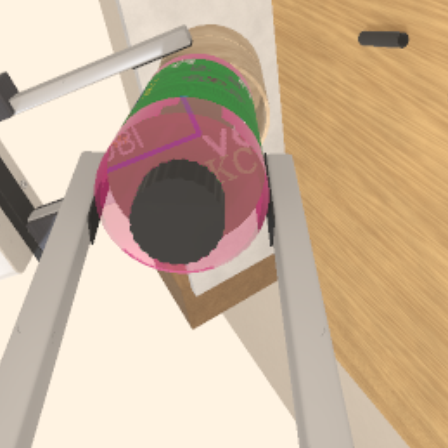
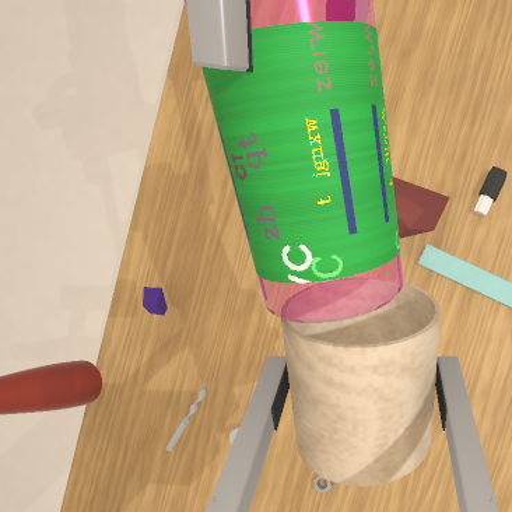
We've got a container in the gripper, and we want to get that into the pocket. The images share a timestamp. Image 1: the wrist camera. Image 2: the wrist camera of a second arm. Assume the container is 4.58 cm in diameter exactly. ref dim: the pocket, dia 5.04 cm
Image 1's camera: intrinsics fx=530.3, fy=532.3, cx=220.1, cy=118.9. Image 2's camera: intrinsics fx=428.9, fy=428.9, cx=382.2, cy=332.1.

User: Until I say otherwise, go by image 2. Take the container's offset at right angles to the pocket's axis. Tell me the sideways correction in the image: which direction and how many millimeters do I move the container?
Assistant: Right, 8.2 mm

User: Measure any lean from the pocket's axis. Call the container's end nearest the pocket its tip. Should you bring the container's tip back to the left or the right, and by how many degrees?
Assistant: The left, 7°

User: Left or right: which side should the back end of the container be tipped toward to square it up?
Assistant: Right

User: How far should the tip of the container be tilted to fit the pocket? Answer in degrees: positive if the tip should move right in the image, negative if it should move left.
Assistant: -7°

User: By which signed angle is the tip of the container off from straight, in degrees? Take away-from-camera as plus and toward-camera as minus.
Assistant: -3°

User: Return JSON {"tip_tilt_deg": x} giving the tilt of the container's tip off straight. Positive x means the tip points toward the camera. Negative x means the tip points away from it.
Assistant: {"tip_tilt_deg": 3}

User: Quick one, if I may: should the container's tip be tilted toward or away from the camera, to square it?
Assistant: Away
